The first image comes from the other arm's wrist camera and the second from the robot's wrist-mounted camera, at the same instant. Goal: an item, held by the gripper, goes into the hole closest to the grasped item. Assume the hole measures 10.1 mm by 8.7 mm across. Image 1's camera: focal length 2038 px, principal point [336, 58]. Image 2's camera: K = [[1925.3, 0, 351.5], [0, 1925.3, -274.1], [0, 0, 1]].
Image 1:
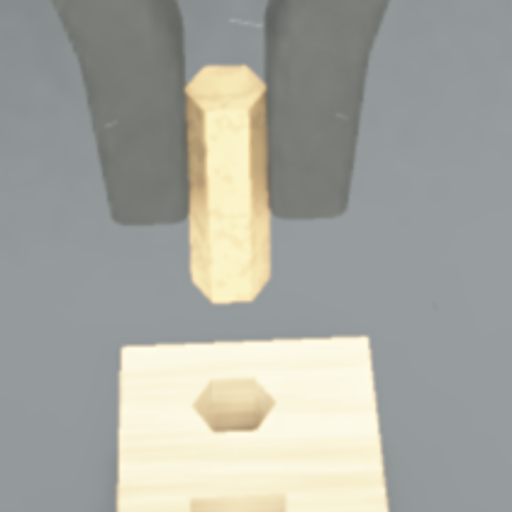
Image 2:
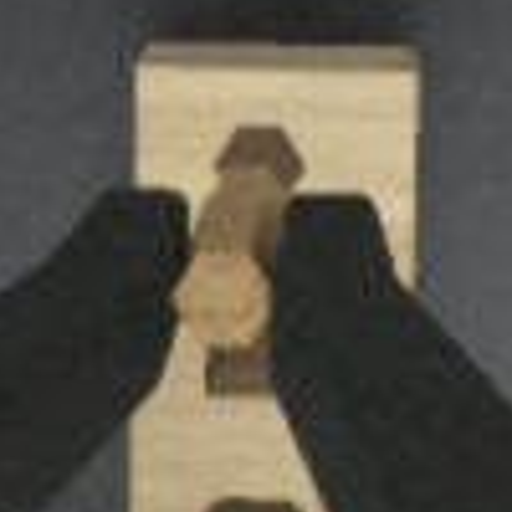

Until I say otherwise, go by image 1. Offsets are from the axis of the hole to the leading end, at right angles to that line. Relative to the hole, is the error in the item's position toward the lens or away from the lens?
Away from the lens
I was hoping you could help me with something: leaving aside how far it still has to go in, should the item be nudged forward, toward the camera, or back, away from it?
forward
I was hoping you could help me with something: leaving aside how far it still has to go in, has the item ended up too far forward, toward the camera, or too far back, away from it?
back
